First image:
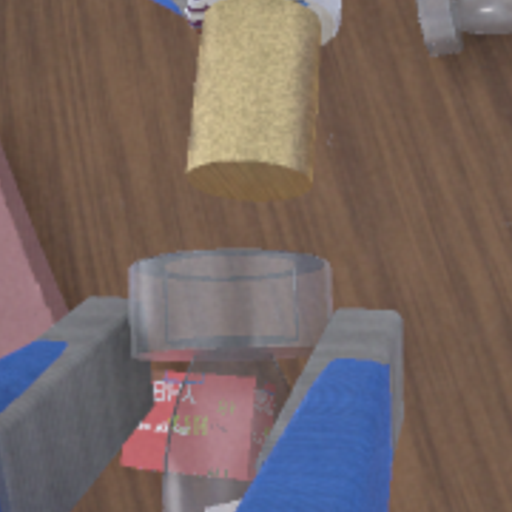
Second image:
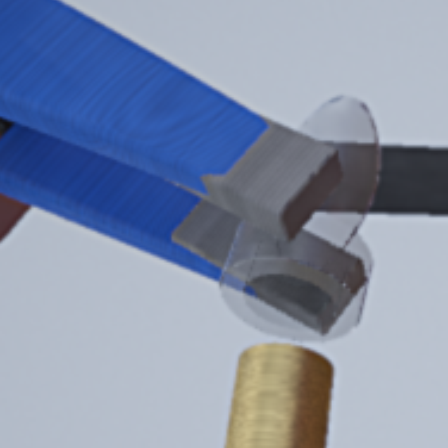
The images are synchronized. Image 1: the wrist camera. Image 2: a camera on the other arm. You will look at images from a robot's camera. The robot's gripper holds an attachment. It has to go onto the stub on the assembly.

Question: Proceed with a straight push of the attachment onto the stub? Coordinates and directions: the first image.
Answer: Not yet. Tilt the attachment's rear end 5 deg left and 4 deg to the near side, pivoting on its leading end. Move the attachment 2.0 mm right. Then guide it straight on.
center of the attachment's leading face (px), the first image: (229, 266)
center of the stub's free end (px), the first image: (249, 182)
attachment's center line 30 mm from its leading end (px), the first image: (241, 494)
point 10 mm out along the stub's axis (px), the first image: (245, 253)
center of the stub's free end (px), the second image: (286, 366)
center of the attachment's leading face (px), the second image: (289, 303)
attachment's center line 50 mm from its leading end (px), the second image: (345, 119)
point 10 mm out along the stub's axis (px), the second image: (293, 317)
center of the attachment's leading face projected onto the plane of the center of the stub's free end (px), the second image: (280, 361)
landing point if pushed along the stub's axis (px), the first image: (235, 180)
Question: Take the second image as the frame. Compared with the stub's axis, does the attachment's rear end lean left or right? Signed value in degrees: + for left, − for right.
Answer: -6
